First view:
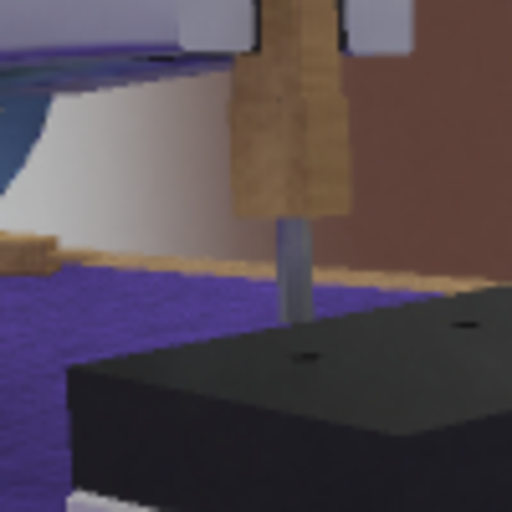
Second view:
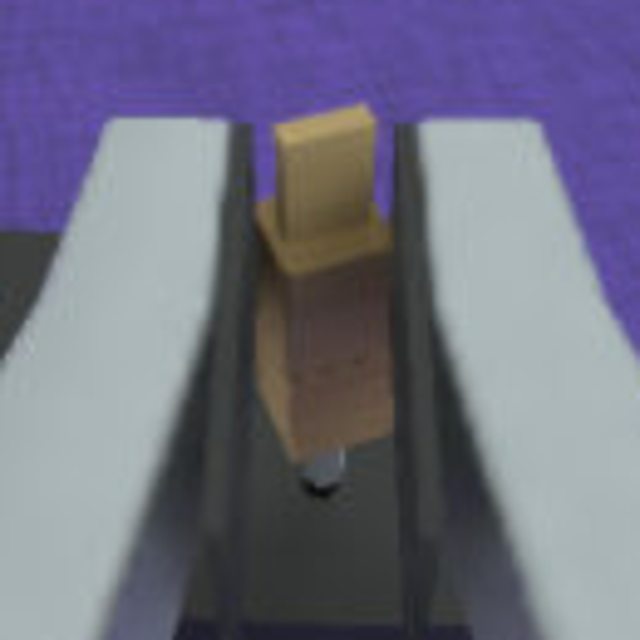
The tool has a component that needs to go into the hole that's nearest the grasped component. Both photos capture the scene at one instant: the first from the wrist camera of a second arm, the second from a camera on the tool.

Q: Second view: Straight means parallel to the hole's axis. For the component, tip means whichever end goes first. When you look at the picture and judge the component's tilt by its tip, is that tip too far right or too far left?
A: The tip is too far right.
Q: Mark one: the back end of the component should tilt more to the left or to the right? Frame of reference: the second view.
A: right
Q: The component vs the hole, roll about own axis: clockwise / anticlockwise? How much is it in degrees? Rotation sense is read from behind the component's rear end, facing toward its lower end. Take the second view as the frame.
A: Can't tell exactly from this view: somewhere between 10° anticlockwise and 50° anticlockwise. A closer look or another angle would help.
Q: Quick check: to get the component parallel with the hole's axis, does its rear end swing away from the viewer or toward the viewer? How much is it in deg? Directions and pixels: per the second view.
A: 5° away
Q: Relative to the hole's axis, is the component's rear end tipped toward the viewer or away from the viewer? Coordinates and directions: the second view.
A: Toward
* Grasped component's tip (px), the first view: [296, 321]
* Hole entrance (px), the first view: [306, 357]
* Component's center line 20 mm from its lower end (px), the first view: [289, 125]
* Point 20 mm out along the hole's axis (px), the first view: [299, 164]
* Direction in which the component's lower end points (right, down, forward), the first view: [0.02, 0.99, 0.16]
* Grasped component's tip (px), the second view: [323, 472]
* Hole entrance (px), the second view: [319, 484]
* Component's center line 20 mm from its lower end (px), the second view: [324, 346]
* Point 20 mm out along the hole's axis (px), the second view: [335, 351]
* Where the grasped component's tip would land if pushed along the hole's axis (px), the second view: [321, 494]
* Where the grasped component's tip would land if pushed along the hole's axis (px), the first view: [298, 356]
